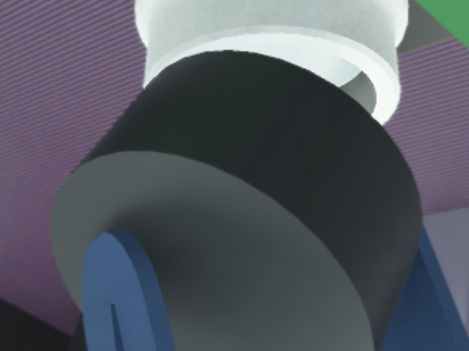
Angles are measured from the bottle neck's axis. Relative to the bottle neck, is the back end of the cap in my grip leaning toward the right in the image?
No

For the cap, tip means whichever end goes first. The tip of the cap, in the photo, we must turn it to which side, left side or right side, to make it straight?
left

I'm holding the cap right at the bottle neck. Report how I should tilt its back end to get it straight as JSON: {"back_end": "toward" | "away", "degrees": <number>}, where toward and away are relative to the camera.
{"back_end": "away", "degrees": 20.7}

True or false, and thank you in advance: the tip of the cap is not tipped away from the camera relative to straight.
False
